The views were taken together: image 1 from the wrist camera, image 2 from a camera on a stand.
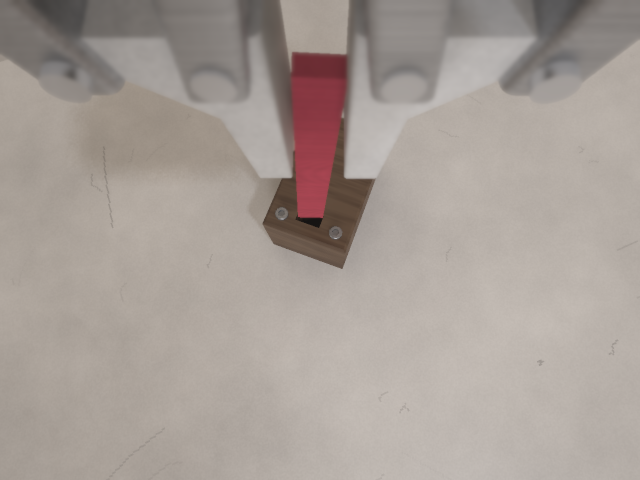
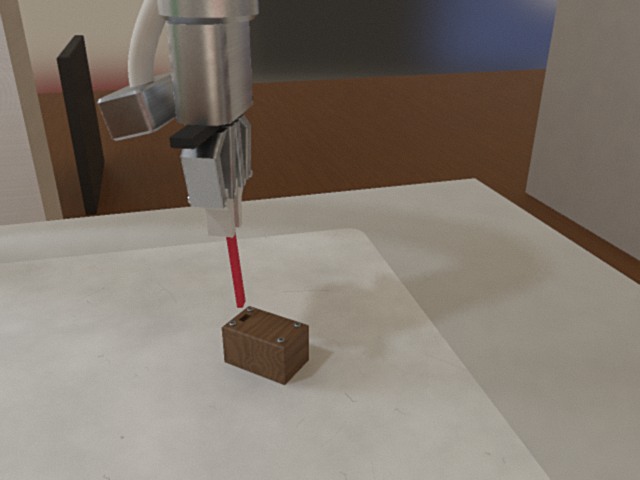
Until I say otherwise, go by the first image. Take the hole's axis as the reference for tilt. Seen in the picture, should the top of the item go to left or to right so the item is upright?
left
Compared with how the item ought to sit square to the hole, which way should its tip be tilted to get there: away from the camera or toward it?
Toward it
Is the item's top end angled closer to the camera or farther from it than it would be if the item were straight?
It's angled closer to the camera.
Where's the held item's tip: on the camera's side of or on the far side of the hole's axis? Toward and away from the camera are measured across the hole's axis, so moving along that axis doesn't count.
camera's side
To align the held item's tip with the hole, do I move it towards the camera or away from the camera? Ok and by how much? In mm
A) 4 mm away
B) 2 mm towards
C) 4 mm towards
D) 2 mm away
D
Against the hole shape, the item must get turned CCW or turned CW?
CW
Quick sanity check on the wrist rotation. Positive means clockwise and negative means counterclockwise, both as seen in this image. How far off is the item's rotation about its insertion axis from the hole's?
-20°
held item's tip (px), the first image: [310, 211]
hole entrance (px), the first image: [309, 217]
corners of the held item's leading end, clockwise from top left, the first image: [298, 205], [323, 206], [322, 217], [298, 217]
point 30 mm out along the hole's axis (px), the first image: [304, 184]
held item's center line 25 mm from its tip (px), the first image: [312, 185]
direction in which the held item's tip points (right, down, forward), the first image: [-0.06, 0.20, 0.98]
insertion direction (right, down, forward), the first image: [0.01, 0.25, 0.97]
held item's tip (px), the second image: [241, 304]
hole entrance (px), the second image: [244, 317]
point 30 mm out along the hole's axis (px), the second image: [242, 279]
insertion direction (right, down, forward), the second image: [-0.01, 0.90, 0.44]
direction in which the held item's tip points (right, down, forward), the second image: [0.06, 0.87, 0.49]
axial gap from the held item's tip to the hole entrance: 11 mm
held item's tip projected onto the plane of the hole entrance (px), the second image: [242, 318]
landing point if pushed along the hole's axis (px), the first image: [312, 221]
